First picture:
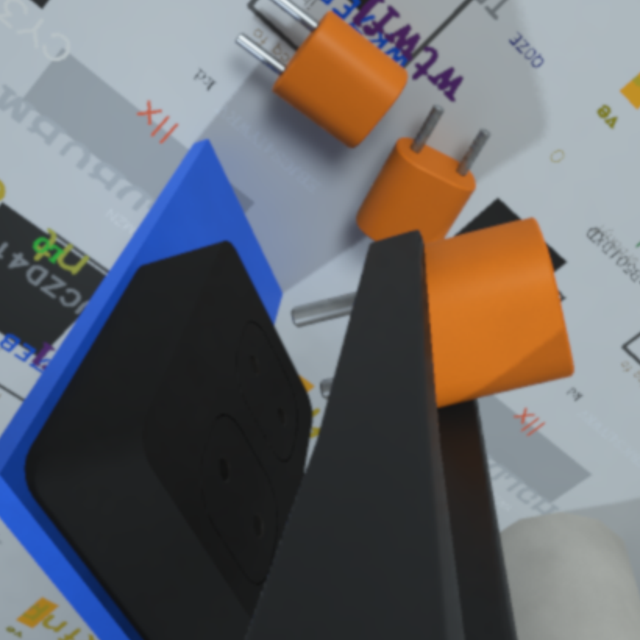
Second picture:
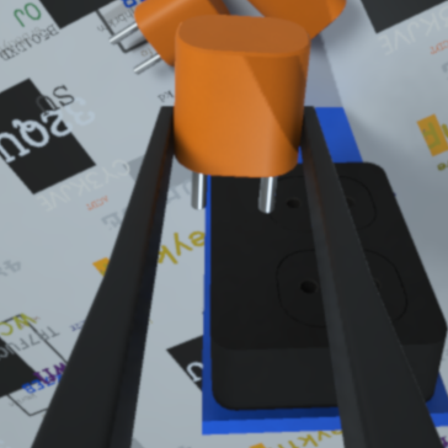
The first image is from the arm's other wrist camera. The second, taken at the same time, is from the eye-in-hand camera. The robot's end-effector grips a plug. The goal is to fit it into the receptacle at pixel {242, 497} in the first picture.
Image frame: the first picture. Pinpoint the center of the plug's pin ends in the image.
[308, 354]
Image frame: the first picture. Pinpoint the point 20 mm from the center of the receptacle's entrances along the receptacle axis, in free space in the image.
[322, 477]
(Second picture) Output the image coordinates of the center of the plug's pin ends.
[232, 207]
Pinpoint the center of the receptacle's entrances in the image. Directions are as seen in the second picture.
[340, 285]
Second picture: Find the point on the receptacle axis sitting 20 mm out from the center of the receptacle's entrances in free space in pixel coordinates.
[345, 234]
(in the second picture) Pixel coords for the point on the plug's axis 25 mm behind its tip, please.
[237, 130]
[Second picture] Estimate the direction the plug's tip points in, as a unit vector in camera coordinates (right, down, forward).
[-0.06, 0.91, 0.41]
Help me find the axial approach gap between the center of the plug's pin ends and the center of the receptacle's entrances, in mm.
29.1
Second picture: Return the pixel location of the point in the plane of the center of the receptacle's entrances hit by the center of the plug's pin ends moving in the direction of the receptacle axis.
[232, 283]
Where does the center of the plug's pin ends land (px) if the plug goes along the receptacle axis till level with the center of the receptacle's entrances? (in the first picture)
[182, 389]
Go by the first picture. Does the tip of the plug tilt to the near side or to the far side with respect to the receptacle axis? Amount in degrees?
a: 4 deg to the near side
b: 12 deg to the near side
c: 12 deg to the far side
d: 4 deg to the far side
a
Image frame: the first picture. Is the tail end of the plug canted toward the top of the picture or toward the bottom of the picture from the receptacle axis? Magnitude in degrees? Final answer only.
1 deg down
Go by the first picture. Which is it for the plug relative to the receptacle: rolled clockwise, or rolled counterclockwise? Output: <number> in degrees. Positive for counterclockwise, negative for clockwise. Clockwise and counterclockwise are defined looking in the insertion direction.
-2
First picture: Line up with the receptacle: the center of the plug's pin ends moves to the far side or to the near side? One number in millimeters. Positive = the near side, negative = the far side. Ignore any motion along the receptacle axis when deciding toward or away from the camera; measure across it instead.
-18.5
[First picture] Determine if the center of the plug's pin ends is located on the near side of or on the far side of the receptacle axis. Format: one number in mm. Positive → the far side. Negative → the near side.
-18.5
